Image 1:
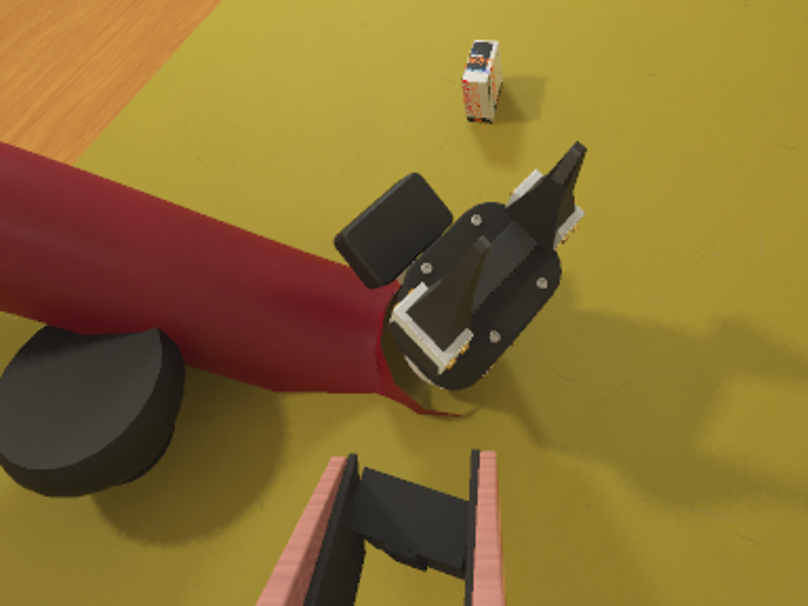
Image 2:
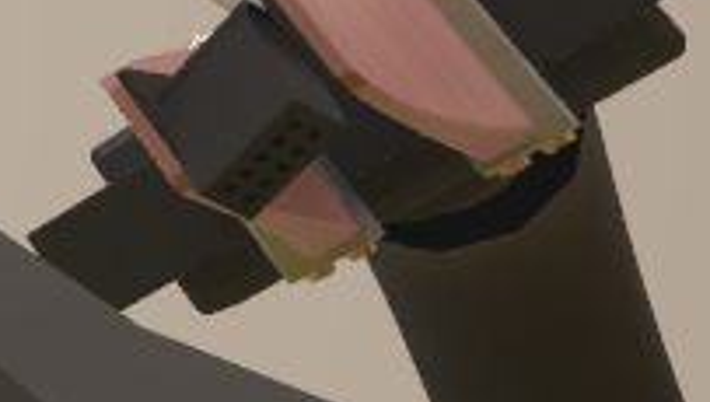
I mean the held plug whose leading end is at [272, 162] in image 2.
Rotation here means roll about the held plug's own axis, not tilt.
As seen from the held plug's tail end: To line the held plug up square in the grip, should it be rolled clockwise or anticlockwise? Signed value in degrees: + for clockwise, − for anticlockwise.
-18.0
